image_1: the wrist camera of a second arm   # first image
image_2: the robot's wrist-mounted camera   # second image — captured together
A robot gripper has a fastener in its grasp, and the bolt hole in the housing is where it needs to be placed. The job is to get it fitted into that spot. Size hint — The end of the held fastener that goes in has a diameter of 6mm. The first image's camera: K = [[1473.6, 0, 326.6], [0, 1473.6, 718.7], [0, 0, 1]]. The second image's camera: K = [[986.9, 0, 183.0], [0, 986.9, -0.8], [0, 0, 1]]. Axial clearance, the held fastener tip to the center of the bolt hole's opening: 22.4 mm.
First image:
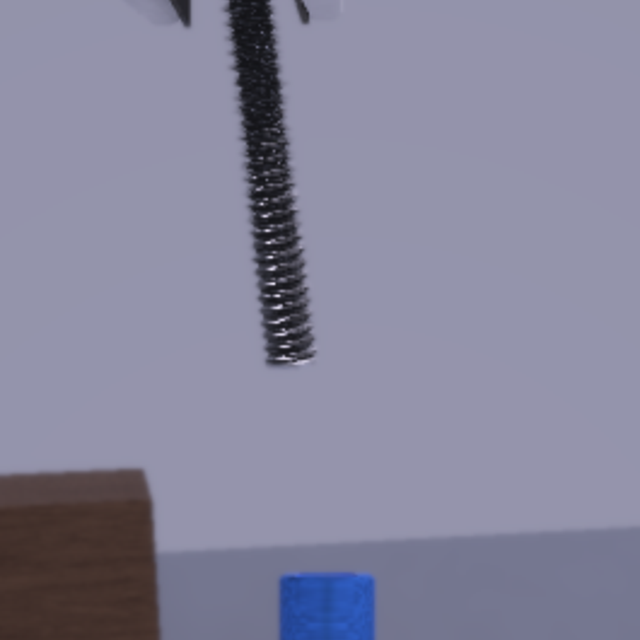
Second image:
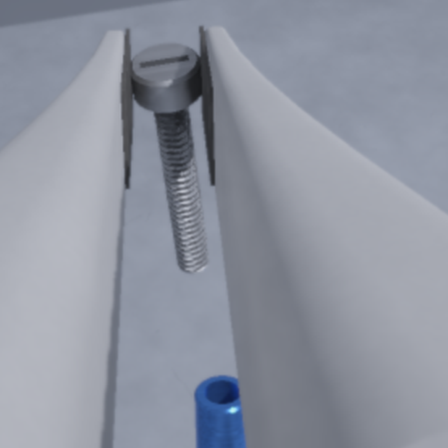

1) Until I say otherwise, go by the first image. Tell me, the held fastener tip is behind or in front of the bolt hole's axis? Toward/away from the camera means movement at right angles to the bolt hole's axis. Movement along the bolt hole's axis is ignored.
Behind

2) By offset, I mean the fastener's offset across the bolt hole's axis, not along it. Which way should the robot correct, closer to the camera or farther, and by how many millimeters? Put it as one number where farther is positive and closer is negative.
-7.5 mm

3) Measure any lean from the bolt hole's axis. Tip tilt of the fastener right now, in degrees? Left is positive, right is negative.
-6°

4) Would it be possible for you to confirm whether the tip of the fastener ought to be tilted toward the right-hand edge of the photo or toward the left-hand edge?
It ought to be tilted toward the left-hand edge.

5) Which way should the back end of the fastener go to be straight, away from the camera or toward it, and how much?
Away from the camera, 16 degrees.

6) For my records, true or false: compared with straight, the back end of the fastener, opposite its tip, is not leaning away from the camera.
True
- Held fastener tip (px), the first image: [292, 363]
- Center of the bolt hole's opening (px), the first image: [327, 574]
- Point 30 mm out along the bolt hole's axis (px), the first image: [327, 282]
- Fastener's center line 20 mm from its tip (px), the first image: [268, 169]
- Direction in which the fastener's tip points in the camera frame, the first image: [0.11, 0.91, 0.41]
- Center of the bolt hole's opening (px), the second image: [222, 392]
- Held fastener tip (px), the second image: [193, 262]
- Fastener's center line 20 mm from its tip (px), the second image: [181, 181]
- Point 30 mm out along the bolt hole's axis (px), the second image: [219, 244]
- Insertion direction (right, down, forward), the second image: [0.03, 0.96, 0.28]
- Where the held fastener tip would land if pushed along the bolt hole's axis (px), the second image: [196, 368]
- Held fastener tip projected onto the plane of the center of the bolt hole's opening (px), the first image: [292, 571]
